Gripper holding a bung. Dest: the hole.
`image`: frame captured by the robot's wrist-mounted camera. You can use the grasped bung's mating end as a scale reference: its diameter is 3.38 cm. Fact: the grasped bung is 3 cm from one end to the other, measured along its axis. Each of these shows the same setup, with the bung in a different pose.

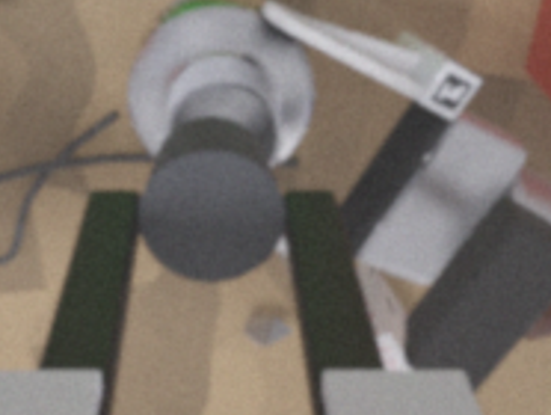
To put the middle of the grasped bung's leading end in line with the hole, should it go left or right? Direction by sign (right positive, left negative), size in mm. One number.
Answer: +4.1

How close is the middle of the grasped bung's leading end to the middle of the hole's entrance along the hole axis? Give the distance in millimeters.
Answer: Unclear at this size: probably 15 to 38 mm. A closer look would settle it.

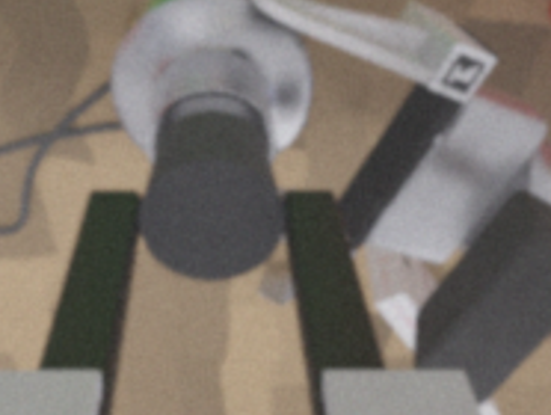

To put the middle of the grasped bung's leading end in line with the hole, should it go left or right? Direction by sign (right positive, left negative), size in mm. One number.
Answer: 0.0
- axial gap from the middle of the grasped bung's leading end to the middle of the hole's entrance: 7.0 mm

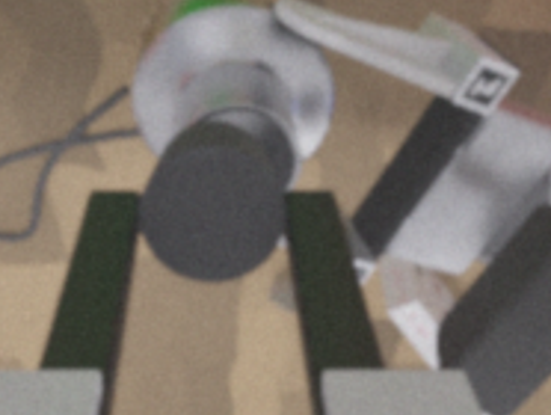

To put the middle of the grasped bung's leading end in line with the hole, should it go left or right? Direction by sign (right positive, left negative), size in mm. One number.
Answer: +6.8
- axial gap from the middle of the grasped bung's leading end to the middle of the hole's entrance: 5.0 mm

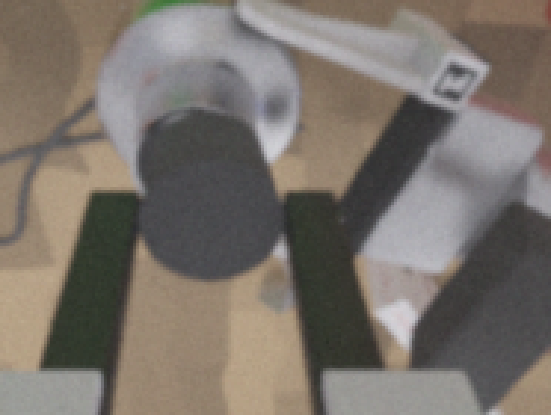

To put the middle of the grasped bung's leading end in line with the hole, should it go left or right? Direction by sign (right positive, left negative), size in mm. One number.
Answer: -3.3
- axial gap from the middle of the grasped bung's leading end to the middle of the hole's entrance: 0.7 mm

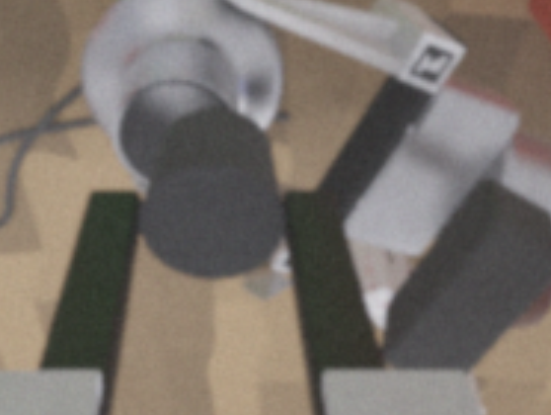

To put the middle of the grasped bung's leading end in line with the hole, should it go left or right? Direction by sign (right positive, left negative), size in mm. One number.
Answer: -11.4
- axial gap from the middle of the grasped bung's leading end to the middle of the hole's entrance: 8.7 mm

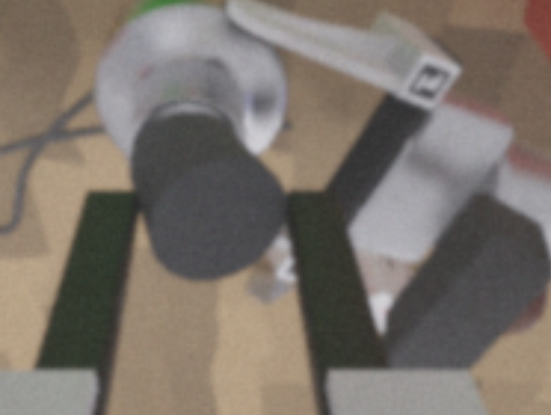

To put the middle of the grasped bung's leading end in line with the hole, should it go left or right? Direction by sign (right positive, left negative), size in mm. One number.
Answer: +0.6
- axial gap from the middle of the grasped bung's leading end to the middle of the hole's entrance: 16.9 mm

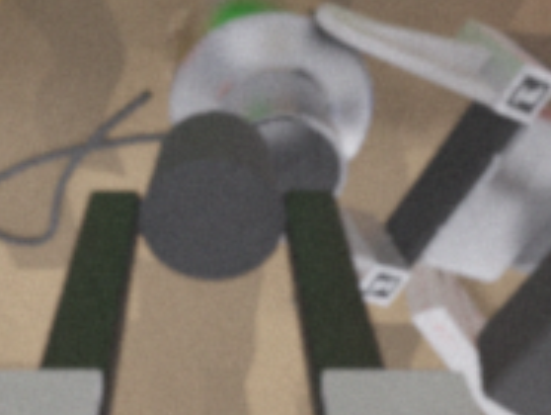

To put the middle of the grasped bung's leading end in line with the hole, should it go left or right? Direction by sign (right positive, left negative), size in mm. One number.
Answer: +18.9
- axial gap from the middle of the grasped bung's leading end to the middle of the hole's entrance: 1.5 mm

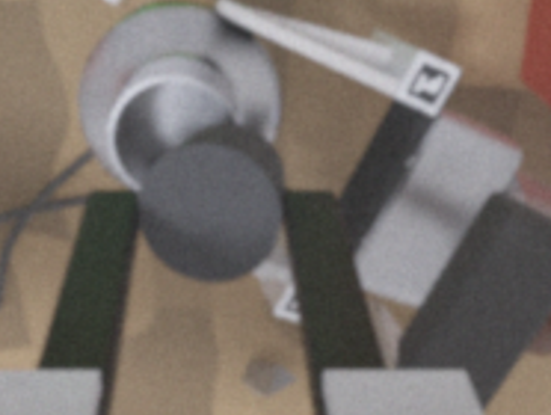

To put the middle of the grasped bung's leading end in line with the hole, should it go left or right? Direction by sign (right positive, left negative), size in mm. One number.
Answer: -16.5

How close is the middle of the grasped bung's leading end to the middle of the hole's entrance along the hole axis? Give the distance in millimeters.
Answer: Unclear at this size: probably 0 to 16 mm. A closer look would settle it.
